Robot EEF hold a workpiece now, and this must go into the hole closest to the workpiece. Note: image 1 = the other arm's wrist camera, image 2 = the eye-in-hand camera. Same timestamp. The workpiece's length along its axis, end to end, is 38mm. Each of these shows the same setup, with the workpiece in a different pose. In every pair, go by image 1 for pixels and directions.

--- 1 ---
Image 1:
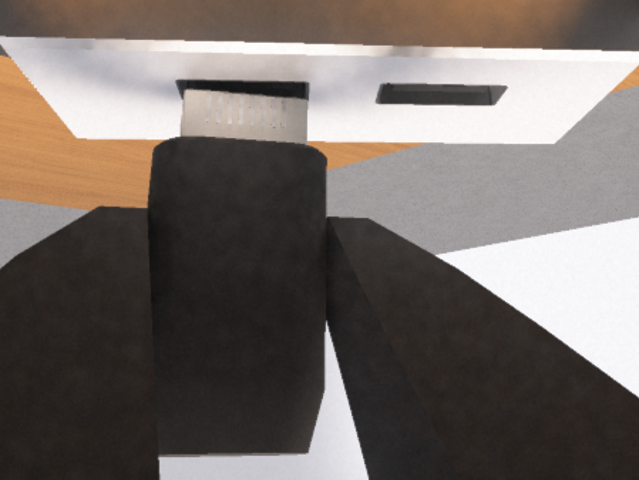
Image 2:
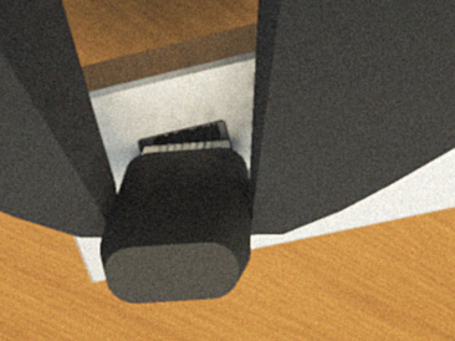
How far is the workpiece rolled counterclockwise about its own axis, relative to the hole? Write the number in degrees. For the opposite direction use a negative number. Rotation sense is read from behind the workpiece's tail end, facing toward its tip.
-9
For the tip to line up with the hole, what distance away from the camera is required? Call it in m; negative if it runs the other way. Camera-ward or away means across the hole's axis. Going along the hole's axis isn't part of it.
-0.0019
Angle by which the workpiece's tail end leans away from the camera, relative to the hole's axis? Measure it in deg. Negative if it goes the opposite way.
-5
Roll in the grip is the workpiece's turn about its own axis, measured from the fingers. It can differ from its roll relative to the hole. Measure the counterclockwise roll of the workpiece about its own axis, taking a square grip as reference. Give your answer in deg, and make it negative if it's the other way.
4
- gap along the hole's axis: 0.0010 m

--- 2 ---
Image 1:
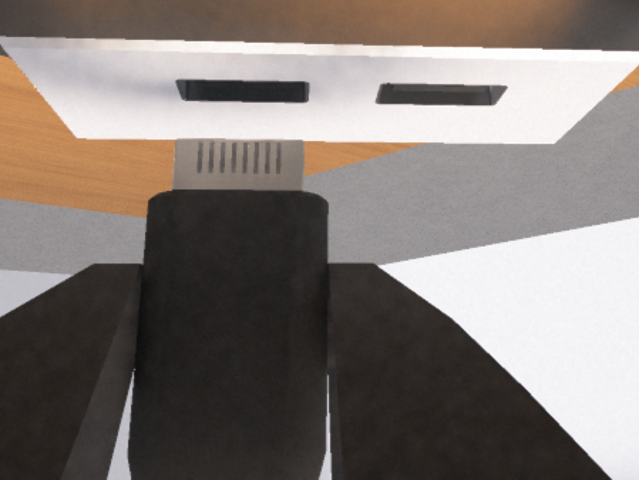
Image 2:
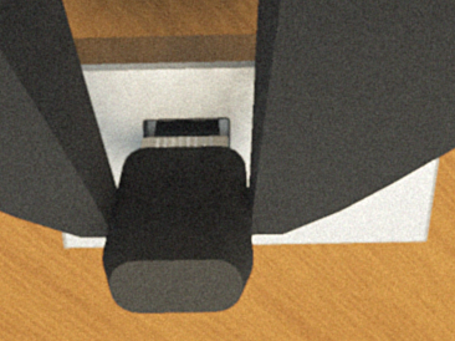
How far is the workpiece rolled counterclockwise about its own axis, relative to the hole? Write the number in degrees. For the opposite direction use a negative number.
0
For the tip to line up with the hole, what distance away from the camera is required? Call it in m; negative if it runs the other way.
0.0000
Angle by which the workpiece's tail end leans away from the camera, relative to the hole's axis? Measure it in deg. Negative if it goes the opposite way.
0
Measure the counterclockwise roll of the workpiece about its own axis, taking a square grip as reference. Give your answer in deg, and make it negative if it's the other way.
0
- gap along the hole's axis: 0.0067 m

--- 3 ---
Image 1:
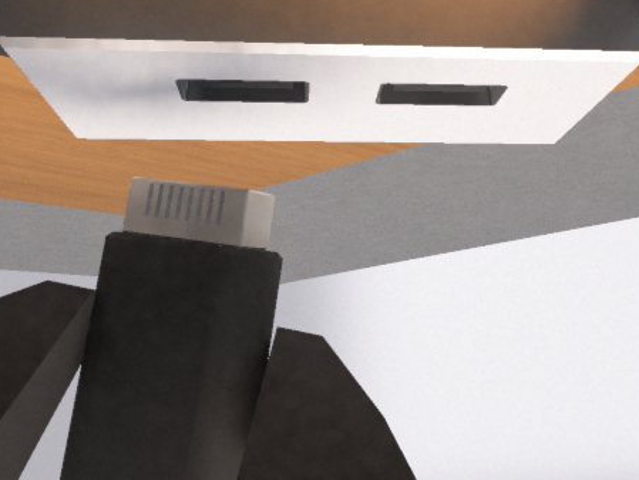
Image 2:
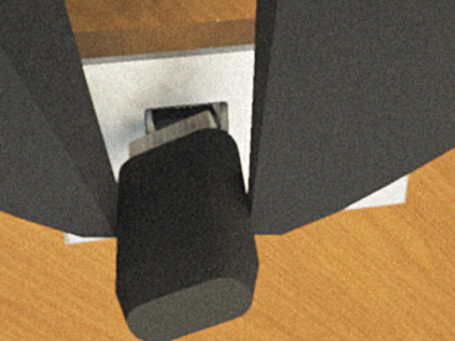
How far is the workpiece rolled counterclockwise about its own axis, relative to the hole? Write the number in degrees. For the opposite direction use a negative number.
23
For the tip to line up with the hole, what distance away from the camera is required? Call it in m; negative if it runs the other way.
0.0022
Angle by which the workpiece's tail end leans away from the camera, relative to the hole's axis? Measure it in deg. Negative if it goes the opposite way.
10
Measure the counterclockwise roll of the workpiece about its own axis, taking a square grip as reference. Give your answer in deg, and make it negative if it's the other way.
21
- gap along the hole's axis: 0.0119 m

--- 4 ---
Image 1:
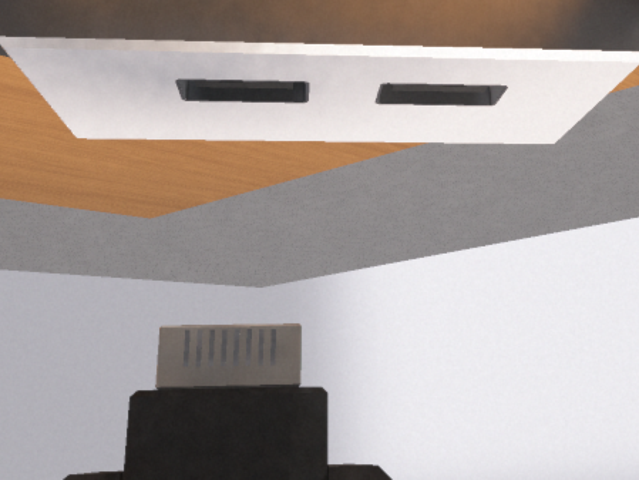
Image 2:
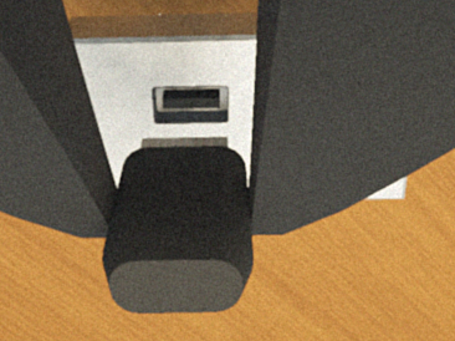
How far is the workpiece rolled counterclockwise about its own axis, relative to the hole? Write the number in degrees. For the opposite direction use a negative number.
0
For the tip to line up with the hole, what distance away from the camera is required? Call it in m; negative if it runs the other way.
0.0016
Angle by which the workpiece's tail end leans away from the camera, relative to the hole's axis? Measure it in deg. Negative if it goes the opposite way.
0
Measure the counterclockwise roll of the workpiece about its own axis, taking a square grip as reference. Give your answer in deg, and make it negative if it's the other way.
0
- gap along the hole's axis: 0.0267 m

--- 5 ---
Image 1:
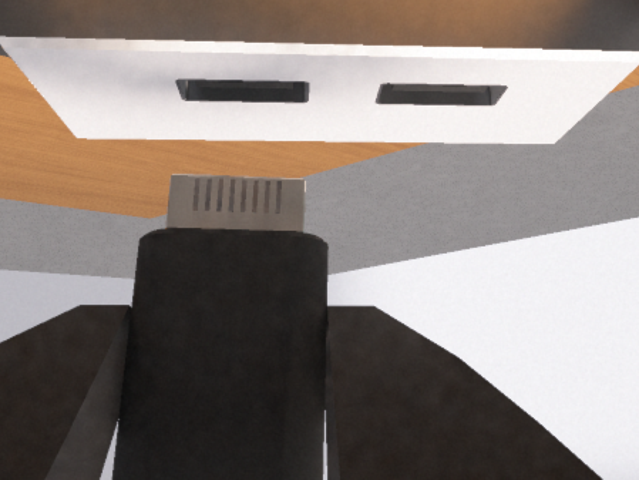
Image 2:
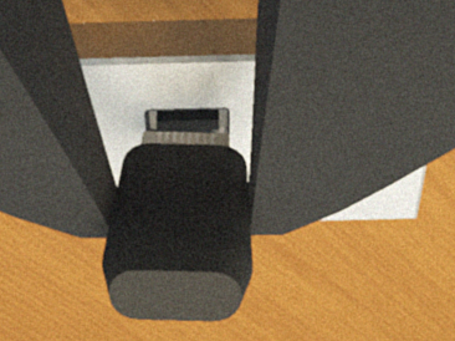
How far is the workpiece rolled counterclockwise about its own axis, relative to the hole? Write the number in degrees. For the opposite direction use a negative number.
-3
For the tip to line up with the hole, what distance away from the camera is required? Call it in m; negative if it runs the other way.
0.0026
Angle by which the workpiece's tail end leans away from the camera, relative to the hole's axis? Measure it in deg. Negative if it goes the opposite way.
-4
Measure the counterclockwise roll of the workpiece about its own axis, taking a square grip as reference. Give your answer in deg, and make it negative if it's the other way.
-3
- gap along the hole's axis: 0.0117 m
